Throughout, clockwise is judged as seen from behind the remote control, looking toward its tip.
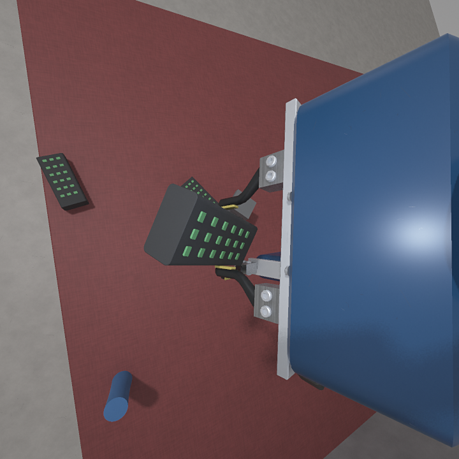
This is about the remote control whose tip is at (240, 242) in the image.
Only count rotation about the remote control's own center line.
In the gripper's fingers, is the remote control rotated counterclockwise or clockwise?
clockwise

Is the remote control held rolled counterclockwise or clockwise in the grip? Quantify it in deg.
clockwise, 22.6°
